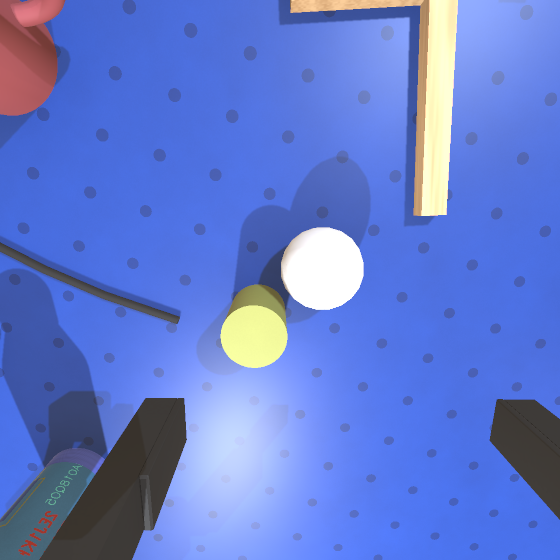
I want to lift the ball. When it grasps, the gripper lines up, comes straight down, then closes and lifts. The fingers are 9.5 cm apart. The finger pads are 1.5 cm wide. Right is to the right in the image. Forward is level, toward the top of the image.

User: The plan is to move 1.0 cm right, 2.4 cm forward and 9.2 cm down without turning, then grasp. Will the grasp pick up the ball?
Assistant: No.

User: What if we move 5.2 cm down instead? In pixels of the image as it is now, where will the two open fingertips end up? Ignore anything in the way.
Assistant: (215, 348) and (422, 349)

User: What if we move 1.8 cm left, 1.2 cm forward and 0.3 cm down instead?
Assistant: (127, 378) and (433, 380)

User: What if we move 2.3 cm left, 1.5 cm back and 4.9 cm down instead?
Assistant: (165, 381) and (373, 381)
